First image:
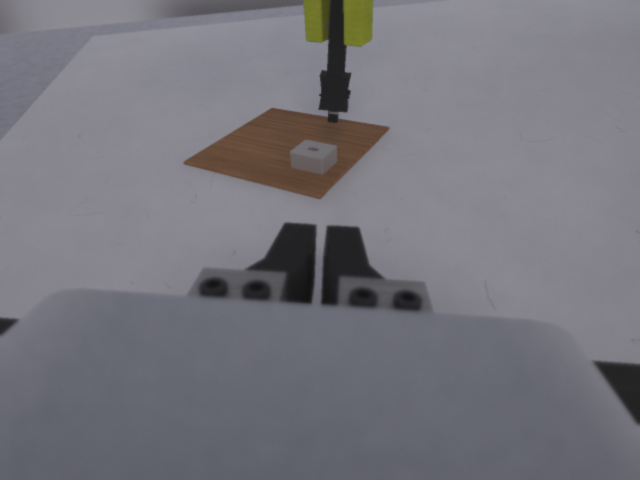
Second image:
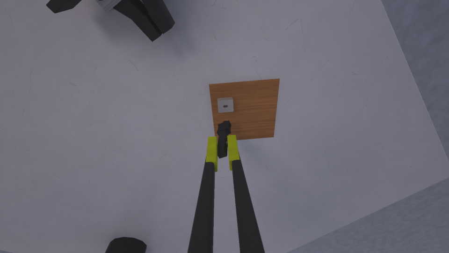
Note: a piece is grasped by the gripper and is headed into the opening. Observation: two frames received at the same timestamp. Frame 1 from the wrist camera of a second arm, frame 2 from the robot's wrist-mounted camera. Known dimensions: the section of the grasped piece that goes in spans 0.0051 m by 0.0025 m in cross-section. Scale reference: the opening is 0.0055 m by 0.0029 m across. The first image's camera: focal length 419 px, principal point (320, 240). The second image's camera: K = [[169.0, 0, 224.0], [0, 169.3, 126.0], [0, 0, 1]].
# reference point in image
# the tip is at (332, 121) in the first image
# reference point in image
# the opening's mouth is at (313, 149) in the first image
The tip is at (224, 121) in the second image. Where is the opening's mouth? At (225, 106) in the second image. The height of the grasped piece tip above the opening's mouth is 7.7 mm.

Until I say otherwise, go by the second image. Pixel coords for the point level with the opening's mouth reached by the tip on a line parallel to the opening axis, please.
(224, 118)
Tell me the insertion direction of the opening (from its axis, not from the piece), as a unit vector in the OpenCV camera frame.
[-0.05, -0.52, 0.85]
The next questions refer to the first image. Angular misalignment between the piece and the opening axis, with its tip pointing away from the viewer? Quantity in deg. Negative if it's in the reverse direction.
2.9
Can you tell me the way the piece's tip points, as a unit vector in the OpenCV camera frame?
[-0.04, 0.76, 0.65]
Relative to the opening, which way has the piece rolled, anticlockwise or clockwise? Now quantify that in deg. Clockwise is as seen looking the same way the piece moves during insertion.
Can't tell exactly from this view: somewhere between 9.0° clockwise and 35.0° anticlockwise. I'd look again from closer, or from another side.
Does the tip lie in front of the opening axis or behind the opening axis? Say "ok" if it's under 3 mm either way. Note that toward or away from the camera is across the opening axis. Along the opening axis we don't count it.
Behind
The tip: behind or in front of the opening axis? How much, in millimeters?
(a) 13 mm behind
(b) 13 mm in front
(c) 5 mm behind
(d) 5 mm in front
a
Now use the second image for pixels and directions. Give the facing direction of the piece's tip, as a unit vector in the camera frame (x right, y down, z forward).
[0.05, -0.53, 0.85]
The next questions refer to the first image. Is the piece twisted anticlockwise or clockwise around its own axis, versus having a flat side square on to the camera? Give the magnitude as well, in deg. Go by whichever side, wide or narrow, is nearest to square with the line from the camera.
Can't tell exactly from this view: probably between 25.0° clockwise and 19.0° anticlockwise. I'd look again from closer, or from another side.
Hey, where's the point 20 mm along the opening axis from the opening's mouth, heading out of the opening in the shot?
(310, 107)
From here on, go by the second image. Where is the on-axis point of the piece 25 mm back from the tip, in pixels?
(223, 134)
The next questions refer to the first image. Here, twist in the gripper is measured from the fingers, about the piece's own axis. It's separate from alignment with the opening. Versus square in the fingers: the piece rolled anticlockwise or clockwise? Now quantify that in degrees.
Can't tell exactly from this view: probably between 12.0° clockwise and 32.0° anticlockwise. A closer look or another angle would help.
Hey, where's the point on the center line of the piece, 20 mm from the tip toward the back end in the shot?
(335, 79)
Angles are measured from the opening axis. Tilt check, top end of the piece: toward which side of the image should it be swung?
Left
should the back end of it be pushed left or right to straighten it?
left
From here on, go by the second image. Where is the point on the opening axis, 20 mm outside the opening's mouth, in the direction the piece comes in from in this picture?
(226, 114)
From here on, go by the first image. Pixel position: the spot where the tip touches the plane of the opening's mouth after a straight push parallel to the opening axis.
(333, 136)
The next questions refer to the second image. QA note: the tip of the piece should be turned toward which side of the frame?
Left
